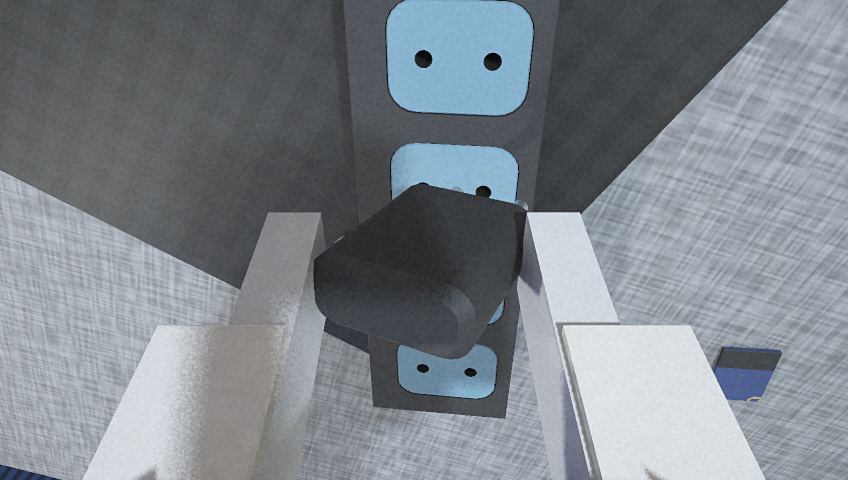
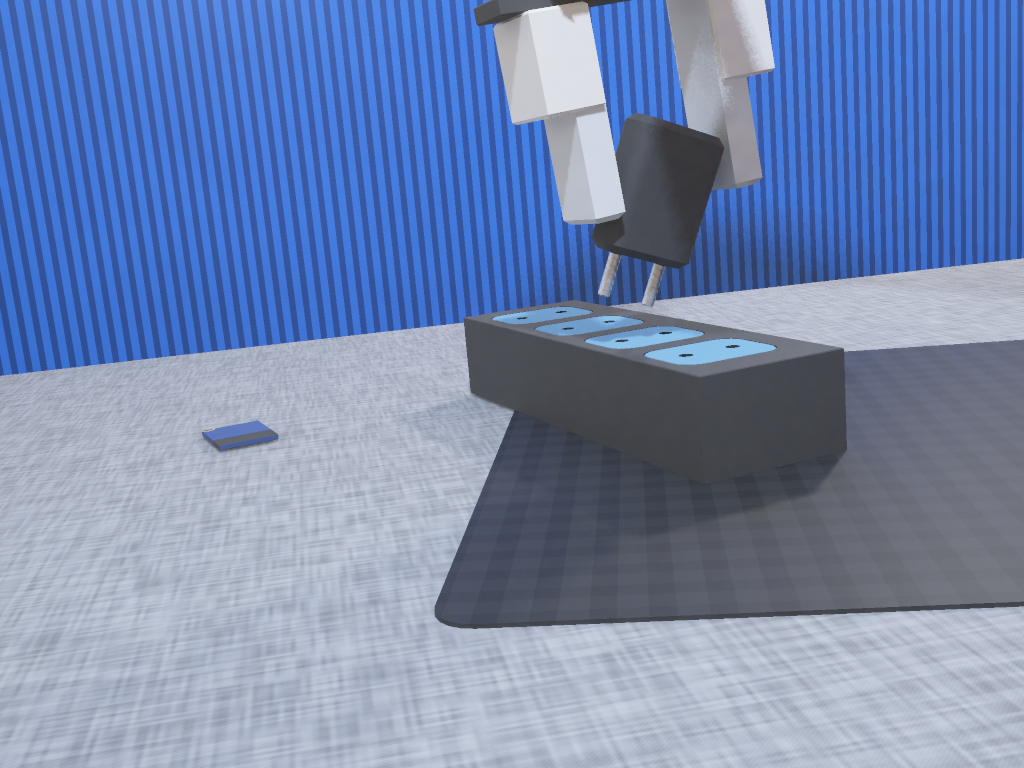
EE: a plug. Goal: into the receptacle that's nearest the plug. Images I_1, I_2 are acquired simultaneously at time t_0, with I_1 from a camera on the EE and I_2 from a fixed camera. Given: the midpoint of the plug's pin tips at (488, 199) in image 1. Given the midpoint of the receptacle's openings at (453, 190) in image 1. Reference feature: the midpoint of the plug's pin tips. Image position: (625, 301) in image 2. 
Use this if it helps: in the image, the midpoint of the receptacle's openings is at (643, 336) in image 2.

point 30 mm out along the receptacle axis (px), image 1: (445, 246)
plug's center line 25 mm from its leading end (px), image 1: (455, 234)
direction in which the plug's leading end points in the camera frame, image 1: [0.42, -0.41, 0.81]
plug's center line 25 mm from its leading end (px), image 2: (645, 233)
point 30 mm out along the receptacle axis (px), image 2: (638, 255)
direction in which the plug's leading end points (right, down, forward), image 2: [-0.27, 0.95, 0.19]
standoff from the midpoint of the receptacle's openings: 16 mm
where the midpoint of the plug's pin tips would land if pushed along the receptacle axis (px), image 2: (628, 343)
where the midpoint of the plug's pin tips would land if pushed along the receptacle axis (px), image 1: (489, 173)
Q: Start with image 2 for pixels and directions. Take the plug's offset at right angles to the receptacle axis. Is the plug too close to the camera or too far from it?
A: Too close
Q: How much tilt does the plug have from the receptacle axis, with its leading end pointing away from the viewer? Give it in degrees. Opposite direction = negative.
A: -3
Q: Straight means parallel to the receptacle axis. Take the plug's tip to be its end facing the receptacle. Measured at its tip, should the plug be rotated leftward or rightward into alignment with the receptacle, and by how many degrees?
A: Rightward, 20°
